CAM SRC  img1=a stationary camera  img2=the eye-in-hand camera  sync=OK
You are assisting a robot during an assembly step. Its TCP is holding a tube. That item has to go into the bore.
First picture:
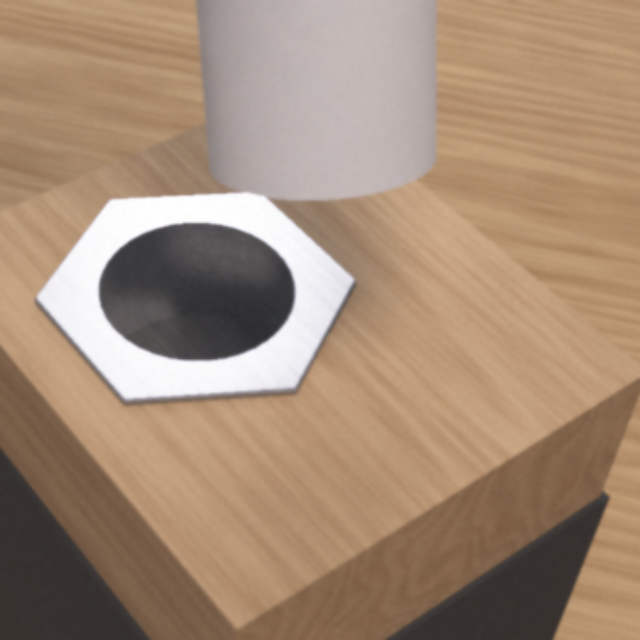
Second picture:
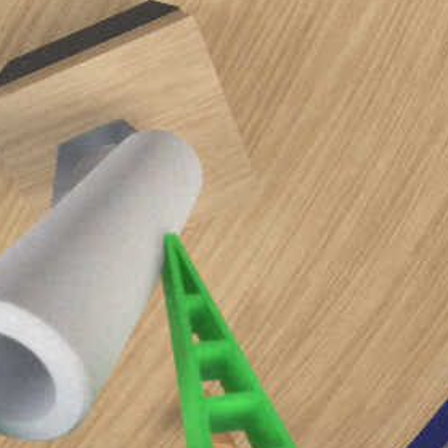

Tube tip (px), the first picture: (322, 159)
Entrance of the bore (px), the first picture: (197, 288)
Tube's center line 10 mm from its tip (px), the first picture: (319, 86)
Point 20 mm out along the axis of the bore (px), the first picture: (198, 190)
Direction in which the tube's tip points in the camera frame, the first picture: [0.07, 0.87, 0.48]
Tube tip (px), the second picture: (155, 174)
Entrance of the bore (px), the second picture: (111, 183)
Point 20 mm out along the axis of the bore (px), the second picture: (115, 202)
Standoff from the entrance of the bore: 32.9 mm
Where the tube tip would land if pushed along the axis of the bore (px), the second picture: (143, 146)
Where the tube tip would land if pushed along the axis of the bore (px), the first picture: (305, 327)
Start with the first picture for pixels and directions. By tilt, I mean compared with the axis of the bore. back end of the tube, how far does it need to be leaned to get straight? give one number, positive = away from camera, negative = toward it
-20.4°
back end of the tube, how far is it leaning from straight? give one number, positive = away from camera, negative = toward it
+20.4°
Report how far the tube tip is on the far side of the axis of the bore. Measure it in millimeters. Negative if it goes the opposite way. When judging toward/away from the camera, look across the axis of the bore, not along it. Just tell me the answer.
-7.3
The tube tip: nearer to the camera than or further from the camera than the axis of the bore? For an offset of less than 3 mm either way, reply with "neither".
Nearer
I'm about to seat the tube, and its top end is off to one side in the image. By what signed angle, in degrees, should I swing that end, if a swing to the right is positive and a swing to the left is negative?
6.4°
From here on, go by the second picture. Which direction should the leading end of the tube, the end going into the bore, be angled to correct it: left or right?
left
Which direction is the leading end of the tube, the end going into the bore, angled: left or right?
right
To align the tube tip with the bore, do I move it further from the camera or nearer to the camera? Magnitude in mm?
Further, 10.4 mm
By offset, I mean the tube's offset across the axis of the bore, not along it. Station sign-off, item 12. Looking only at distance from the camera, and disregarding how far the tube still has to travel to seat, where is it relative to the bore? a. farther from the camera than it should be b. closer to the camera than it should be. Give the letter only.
b
